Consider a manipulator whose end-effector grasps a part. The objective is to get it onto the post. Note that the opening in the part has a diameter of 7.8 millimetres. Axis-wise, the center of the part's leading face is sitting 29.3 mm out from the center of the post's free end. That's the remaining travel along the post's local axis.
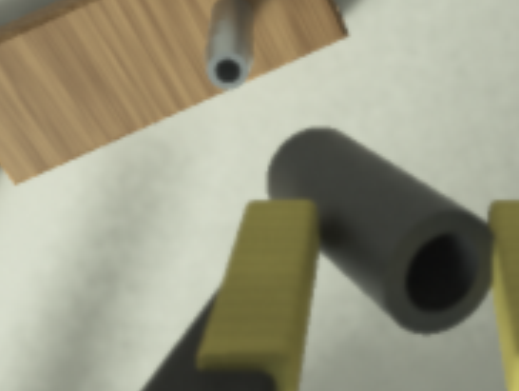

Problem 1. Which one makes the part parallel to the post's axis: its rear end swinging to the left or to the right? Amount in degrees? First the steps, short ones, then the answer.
Leading end at (314, 175)
20 mm back along its center line: (395, 237)
If it were straight, that would be at (327, 267)
The difference has a component of 69.2 px to the right
At about 10.32 px/mm, that's 69.2 / 10.32 = 6.7 mm
Its rear end leans asin(6.7 / 20) = 20° that way, so its leading end points to the left
So: left, 20°

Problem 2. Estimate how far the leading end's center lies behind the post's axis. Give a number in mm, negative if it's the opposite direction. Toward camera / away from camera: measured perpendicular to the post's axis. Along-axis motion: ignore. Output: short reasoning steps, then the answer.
Leading end at (314, 175), post at (227, 71)
Gap along the axis ≈ 29.3 mm
Pushed straight on, it lands at (302, 88)
Its miss has a component of 18.2 px away from the viewer
Scale that way ≈ 6.52 px/mm
Offset = 18.2 / 6.52 = 2.8 mm
So: 2.8

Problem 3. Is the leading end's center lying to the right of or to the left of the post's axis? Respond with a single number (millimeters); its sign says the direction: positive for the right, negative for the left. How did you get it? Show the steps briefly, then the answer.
Leading end at (314, 175), post at (227, 71)
Gap along the axis ≈ 29.3 mm
Pushed straight on, it lands at (302, 88)
Its miss has a component of 73.7 px to the right
Scale that way ≈ 7.02 px/mm
Offset = 73.7 / 7.02 = 10.5 mm
So: 10.5

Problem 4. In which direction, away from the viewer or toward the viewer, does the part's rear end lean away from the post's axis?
toward
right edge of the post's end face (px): (248, 70)
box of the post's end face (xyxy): [207, 51, 248, 89]
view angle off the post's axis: 19°
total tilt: 21°
